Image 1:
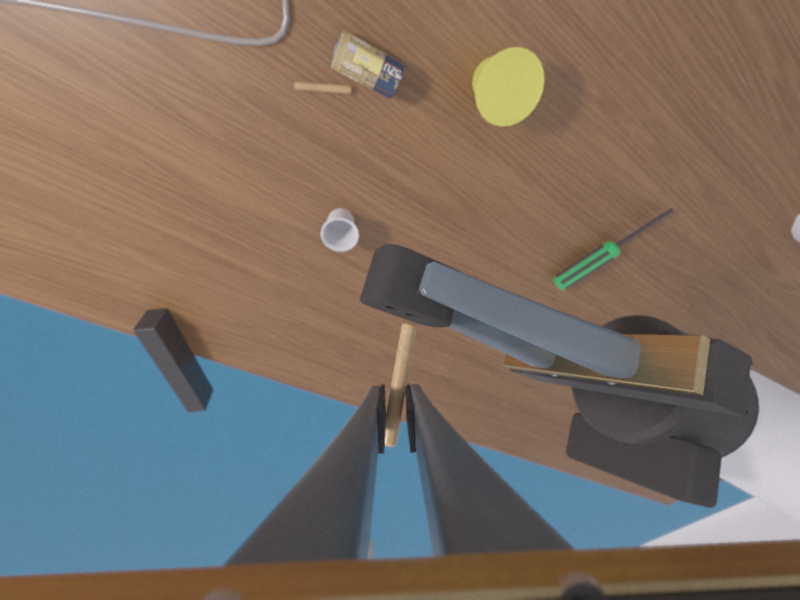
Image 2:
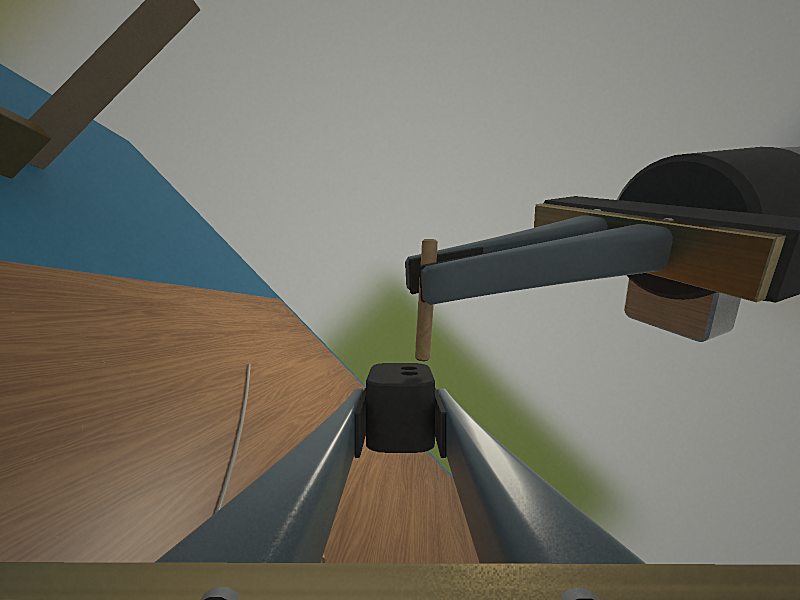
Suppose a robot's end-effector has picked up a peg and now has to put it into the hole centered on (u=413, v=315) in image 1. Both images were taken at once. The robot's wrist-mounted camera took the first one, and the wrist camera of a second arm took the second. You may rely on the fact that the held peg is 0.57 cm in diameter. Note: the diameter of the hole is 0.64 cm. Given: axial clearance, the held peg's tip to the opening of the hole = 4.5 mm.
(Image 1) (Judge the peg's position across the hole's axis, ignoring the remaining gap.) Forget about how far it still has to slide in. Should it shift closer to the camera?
No

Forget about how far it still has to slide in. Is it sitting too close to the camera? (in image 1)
Yes

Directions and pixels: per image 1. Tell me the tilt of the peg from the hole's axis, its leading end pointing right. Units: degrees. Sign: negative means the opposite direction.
-5

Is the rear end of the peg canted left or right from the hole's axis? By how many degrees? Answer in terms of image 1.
right, 5°
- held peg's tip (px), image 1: (409, 324)
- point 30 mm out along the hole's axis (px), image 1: (392, 389)
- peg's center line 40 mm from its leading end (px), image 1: (390, 432)
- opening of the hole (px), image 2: (409, 373)
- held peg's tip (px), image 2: (422, 359)
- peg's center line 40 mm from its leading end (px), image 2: (429, 251)
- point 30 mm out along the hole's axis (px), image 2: (409, 291)
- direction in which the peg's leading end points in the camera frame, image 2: [-0.06, 0.99, 0.10]
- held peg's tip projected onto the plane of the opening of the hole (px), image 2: (422, 371)
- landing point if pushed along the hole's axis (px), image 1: (412, 313)

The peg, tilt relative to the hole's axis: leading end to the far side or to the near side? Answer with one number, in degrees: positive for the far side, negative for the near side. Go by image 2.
4

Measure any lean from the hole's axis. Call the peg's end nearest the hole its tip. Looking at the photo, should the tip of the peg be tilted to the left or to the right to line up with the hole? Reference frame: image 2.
To the right.

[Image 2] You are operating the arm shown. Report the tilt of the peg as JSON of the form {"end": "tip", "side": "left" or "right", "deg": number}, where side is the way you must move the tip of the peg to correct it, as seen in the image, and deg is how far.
{"end": "tip", "side": "right", "deg": 3}
